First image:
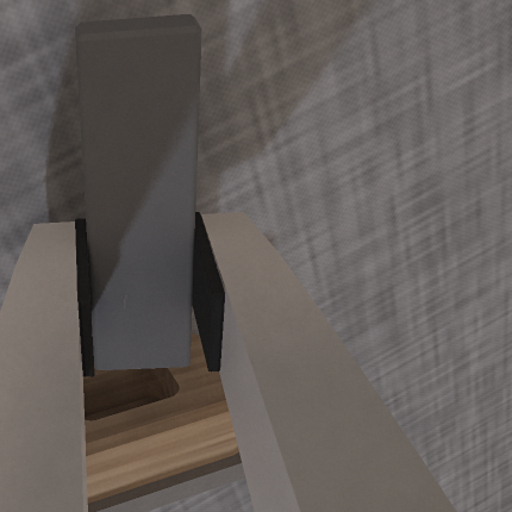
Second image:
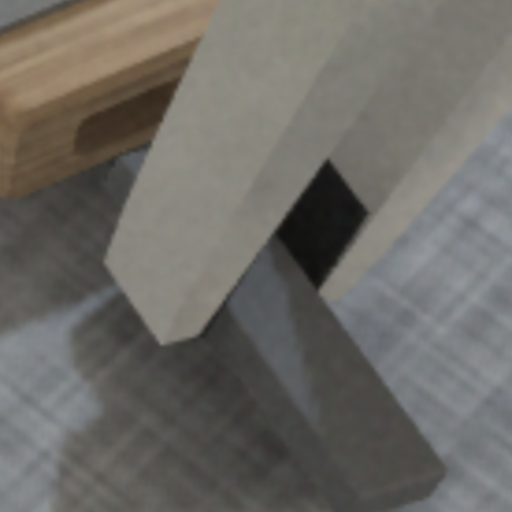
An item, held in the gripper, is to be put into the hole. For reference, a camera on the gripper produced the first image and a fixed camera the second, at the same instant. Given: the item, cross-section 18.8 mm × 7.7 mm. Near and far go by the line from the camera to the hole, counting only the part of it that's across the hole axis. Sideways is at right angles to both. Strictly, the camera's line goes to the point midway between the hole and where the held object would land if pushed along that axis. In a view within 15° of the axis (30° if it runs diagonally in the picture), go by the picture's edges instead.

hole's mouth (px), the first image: x=122, y=389
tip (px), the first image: x=140, y=358
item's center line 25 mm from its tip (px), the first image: x=139, y=255
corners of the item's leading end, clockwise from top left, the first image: x=97, y=349, x=182, y=346, x=186, y=366, x=98, y=370
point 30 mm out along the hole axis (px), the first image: x=121, y=276
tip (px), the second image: x=152, y=158
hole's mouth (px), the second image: x=133, y=115
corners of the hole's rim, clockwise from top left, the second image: x=78, y=120, x=196, y=69, x=187, y=111, x=71, y=161
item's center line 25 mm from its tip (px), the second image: x=238, y=278
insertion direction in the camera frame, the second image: [-0.45, -0.66, 0.60]
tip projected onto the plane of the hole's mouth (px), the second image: x=119, y=113
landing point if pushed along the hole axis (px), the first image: x=140, y=392
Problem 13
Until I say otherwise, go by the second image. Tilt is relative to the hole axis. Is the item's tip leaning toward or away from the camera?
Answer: It's leaning toward the camera.
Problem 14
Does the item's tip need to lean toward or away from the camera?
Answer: It needs to lean away from the camera.
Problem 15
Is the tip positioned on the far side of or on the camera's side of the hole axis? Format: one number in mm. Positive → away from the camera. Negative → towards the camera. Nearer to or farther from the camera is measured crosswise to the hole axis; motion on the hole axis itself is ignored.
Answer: -3.5
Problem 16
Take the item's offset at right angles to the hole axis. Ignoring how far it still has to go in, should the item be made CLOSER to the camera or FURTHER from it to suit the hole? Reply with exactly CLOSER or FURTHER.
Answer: FURTHER
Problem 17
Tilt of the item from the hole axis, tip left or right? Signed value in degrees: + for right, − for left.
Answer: 1
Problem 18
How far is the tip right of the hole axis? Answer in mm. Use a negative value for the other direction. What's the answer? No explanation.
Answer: -1.6
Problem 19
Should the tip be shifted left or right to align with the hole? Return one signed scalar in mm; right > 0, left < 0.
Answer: 1.6
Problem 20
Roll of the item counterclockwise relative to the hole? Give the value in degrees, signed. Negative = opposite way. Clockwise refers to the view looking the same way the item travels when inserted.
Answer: -19
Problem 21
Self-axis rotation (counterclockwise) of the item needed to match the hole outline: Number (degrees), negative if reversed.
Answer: 19
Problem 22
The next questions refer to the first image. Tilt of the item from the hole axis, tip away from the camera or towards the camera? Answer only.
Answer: towards
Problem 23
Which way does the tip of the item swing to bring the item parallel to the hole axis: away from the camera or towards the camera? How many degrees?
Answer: 2° away
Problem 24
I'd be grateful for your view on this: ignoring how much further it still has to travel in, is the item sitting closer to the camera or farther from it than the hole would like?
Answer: closer
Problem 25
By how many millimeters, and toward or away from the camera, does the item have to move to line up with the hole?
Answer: 1.0 mm away from the camera.
